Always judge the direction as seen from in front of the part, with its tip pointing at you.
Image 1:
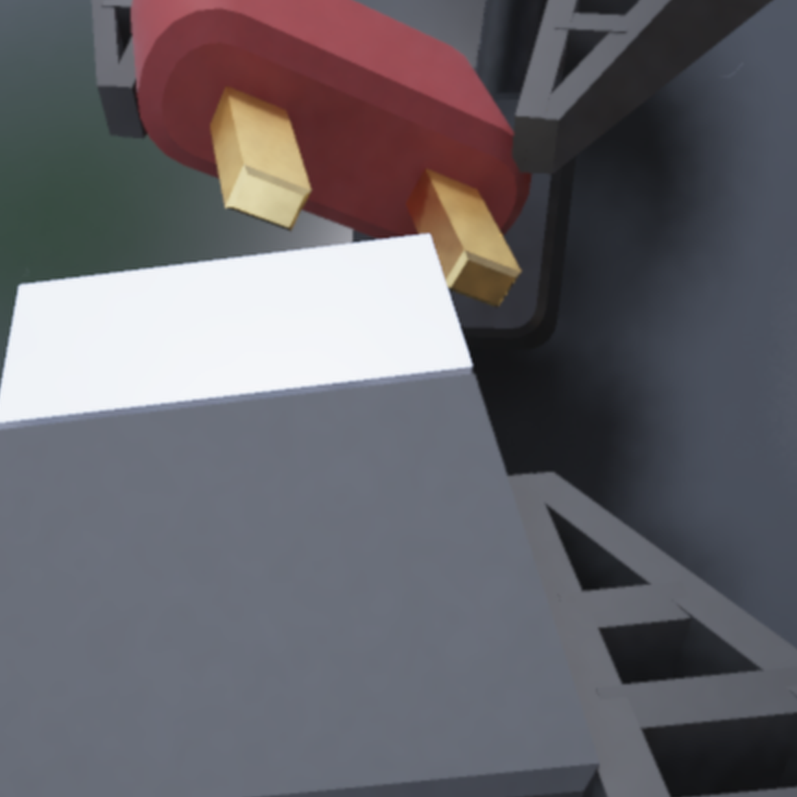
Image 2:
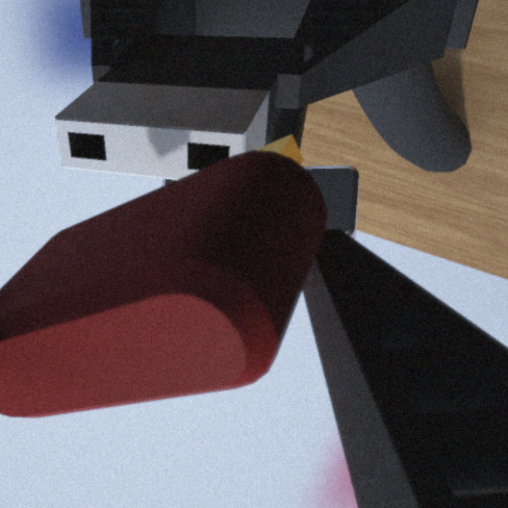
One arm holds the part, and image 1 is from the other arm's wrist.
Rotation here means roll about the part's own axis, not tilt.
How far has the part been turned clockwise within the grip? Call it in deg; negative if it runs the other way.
27.7
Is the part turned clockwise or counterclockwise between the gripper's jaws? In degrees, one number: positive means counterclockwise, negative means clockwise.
-27.7
